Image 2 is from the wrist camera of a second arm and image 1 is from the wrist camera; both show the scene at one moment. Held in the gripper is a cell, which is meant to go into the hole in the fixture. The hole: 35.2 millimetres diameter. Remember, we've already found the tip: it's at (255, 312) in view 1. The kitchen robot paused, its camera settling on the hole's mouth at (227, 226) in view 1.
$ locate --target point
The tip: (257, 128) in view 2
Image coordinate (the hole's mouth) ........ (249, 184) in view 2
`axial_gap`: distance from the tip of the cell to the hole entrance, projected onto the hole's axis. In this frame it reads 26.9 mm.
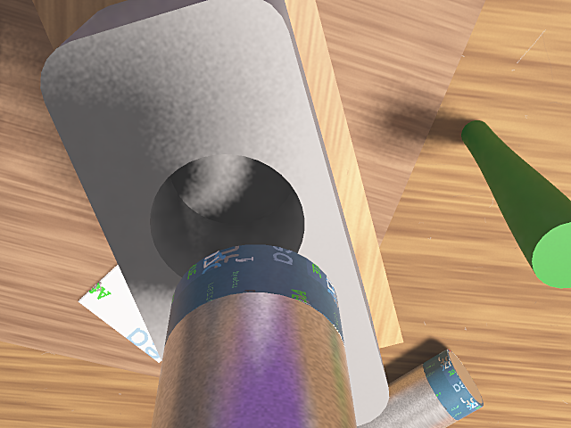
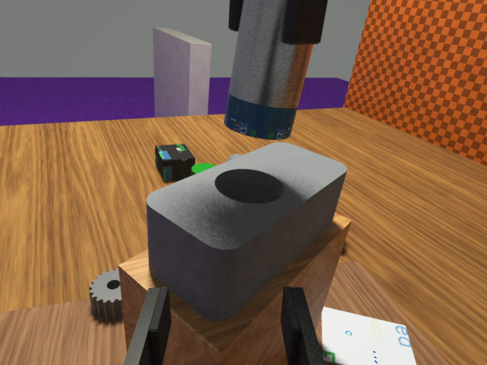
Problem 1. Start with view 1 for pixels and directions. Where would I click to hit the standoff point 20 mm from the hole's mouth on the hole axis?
(223, 271)

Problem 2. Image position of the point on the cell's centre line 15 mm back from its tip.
(254, 365)

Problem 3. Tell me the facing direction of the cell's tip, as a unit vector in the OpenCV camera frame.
[-0.03, -0.52, 0.85]

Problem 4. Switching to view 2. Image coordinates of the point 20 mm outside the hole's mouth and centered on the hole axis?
(254, 148)

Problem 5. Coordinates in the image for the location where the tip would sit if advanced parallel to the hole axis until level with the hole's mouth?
(250, 177)

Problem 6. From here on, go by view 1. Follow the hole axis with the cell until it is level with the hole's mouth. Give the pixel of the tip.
(256, 246)

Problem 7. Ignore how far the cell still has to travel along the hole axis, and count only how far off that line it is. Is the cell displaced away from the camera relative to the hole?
Yes

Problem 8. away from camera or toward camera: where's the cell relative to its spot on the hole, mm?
away from camera, 5 mm

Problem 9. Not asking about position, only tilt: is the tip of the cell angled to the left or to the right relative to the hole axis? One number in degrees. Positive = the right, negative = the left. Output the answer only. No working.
-1

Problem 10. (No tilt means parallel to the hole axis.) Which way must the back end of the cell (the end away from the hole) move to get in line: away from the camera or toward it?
Toward it

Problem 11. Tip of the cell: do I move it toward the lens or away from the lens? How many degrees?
Away from the lens, 5°
